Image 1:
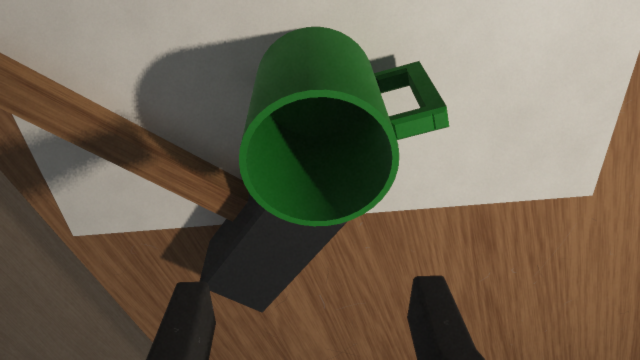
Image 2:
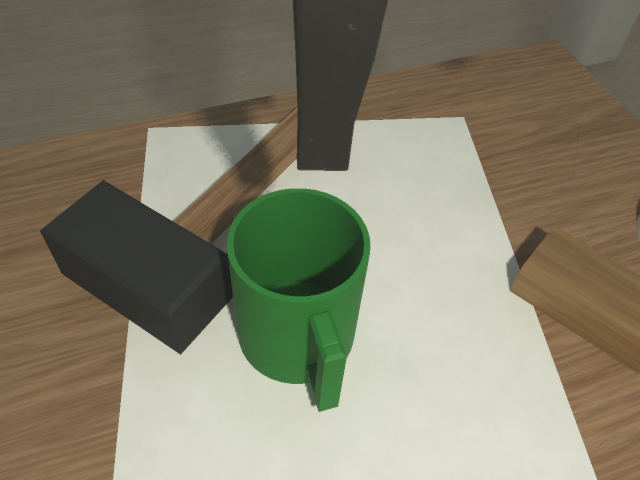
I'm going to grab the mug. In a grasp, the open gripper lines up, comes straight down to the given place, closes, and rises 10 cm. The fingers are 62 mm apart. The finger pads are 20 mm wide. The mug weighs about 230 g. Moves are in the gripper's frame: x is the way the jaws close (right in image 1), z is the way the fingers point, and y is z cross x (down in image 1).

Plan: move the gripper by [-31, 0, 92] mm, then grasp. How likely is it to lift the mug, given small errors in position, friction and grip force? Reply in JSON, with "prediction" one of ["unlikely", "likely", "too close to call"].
{"prediction": "too close to call"}

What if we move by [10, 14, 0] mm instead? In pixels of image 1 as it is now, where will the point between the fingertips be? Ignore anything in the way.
[341, 329]

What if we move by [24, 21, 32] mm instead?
[372, 274]

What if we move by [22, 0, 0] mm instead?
[380, 299]

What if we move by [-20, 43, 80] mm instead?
[271, 236]

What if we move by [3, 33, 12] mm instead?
[320, 336]

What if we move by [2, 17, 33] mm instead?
[316, 264]

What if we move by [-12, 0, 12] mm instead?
[275, 275]

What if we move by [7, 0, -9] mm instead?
[335, 325]
